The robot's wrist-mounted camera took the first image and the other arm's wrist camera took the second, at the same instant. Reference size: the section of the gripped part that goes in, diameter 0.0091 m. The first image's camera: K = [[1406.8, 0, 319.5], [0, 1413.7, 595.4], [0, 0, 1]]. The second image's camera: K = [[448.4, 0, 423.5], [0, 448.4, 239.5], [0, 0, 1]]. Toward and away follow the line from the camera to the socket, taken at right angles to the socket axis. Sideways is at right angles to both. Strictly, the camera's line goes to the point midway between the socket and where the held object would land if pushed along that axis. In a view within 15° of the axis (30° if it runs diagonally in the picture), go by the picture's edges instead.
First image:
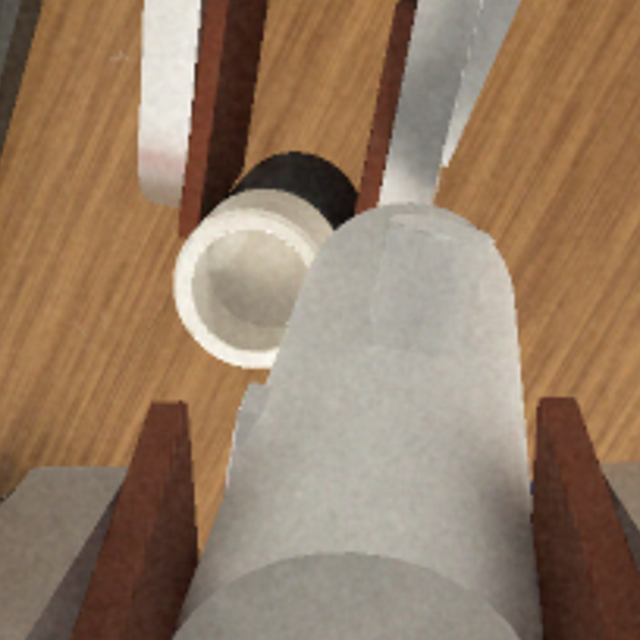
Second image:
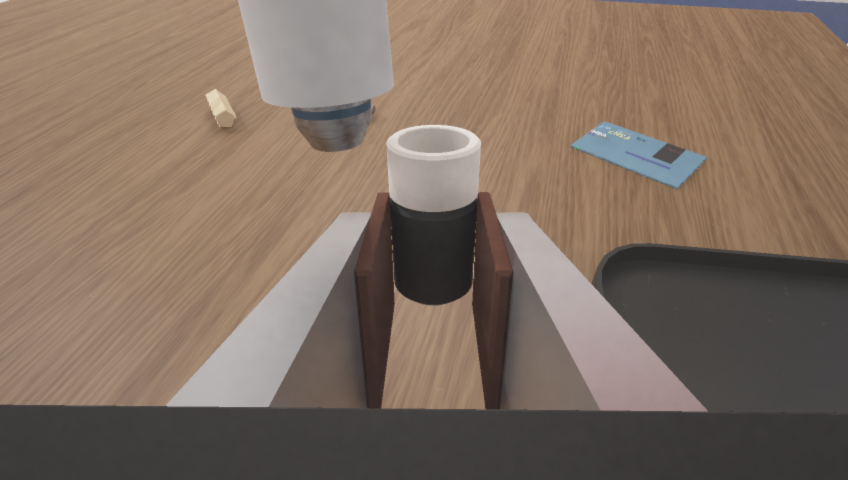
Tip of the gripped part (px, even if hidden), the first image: (410, 284)
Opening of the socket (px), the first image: (251, 292)
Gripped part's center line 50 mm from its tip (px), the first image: (364, 620)
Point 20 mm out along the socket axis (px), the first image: (193, 379)
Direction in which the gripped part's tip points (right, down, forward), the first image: [0.10, -0.48, 0.87]
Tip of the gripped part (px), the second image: (337, 142)
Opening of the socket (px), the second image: (433, 139)
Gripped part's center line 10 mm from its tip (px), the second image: (323, 55)
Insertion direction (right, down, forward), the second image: [0.01, 0.84, 0.54]
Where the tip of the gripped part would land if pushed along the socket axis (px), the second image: (338, 149)
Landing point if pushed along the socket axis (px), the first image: (411, 281)

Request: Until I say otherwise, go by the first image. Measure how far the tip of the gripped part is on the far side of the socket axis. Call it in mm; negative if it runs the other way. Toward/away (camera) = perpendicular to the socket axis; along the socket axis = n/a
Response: -6.3

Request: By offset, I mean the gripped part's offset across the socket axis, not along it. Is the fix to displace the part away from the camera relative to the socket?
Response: Yes

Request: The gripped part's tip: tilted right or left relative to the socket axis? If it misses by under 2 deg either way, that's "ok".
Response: Left
